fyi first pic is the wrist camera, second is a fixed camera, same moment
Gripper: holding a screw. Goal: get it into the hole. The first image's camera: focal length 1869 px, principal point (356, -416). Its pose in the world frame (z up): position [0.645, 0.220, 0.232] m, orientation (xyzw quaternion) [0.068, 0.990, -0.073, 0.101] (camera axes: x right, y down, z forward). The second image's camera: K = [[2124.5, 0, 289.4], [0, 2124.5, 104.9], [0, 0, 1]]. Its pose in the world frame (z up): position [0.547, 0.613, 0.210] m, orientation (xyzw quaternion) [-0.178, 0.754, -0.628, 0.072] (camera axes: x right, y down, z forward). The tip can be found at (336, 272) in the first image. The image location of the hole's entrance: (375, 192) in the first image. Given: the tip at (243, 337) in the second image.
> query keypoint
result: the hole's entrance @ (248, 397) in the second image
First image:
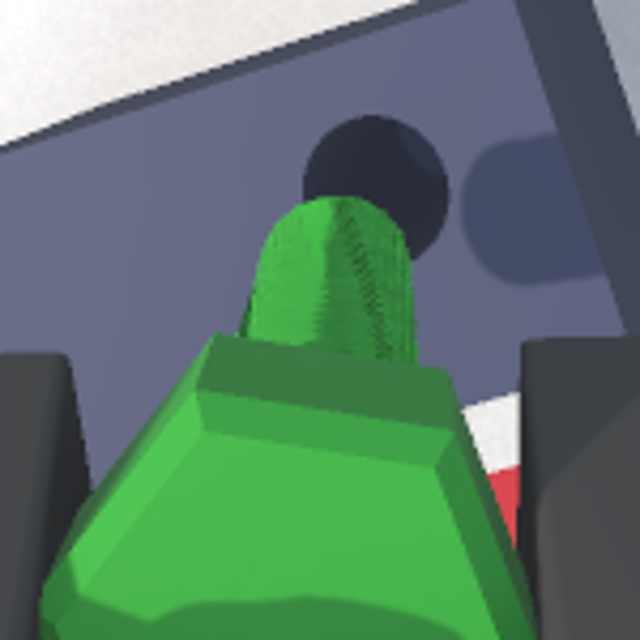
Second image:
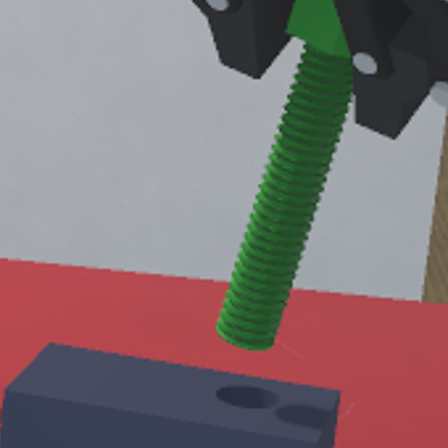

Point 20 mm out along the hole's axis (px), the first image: (321, 242)
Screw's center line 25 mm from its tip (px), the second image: (281, 219)
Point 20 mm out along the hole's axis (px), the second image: (259, 298)
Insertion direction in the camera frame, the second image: [-0.11, 0.97, 0.20]
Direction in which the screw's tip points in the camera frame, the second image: [-0.29, 0.92, 0.27]
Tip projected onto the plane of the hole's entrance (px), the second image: (236, 401)
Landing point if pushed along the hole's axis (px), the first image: (369, 237)

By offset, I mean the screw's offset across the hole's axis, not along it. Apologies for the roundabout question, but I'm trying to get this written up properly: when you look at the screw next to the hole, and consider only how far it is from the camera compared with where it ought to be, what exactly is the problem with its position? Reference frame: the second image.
It's too close to the camera

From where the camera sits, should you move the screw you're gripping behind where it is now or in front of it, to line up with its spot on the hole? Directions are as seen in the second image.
Behind

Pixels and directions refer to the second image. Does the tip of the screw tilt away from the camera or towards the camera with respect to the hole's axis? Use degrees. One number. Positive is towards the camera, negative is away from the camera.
-5

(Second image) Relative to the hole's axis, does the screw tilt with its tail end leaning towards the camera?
Yes

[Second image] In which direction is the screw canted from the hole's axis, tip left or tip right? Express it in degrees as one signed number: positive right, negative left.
-10

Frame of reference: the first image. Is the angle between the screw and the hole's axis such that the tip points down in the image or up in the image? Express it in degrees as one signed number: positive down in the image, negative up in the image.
1

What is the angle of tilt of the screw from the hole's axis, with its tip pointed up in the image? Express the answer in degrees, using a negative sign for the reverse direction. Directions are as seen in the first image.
-1
